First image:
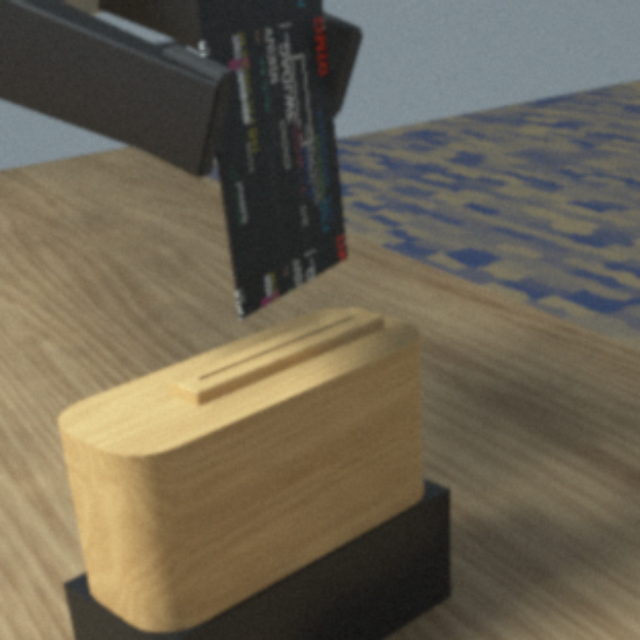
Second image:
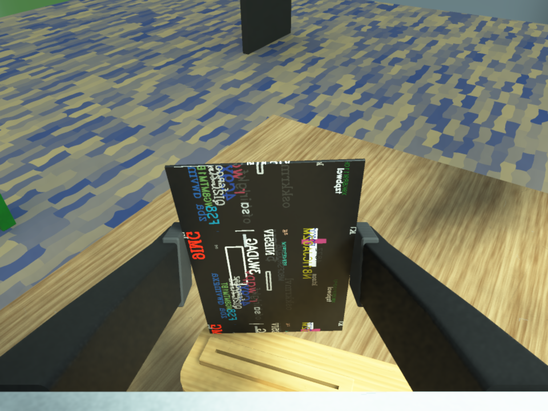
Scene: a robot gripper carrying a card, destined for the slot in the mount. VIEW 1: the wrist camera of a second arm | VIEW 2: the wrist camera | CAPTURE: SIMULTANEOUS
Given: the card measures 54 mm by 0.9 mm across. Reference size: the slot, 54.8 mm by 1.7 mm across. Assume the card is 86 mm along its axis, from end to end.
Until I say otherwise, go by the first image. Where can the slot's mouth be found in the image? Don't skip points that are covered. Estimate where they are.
[281, 345]

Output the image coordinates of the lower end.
[297, 287]

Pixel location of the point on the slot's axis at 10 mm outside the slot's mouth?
[278, 309]

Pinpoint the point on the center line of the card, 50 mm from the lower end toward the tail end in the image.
[272, 76]

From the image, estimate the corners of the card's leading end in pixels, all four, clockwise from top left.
[242, 318], [343, 260], [346, 260], [245, 318]

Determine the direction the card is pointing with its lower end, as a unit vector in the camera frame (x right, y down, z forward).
[0.14, 0.91, 0.40]

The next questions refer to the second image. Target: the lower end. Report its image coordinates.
[275, 331]

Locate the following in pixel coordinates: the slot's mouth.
[274, 368]

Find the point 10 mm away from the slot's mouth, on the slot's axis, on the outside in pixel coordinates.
[274, 355]

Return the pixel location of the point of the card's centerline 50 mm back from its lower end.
[270, 250]

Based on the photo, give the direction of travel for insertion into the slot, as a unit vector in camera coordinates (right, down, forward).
[0.01, 0.77, 0.63]

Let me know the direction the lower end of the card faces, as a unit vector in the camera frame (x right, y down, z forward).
[0.04, 0.73, 0.68]

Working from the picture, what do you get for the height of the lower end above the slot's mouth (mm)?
16.7 mm

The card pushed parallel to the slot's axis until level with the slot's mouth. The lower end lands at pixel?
[276, 354]

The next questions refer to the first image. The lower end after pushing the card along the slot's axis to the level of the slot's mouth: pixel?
[302, 349]

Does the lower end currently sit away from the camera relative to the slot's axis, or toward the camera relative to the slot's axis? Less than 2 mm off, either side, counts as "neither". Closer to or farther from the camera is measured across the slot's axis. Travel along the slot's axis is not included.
Toward

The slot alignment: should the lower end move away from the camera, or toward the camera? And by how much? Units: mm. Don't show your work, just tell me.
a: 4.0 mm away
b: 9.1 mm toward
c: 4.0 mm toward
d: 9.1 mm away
a

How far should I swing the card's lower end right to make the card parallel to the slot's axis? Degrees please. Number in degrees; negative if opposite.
-2.5

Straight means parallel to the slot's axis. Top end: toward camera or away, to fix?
toward

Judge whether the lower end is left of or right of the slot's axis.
Right

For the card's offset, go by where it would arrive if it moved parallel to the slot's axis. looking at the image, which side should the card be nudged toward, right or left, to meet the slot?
left

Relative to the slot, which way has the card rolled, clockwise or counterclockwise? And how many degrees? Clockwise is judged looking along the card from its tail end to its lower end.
Counterclockwise, 18.3 deg

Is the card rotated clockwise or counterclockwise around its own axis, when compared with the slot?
Counterclockwise
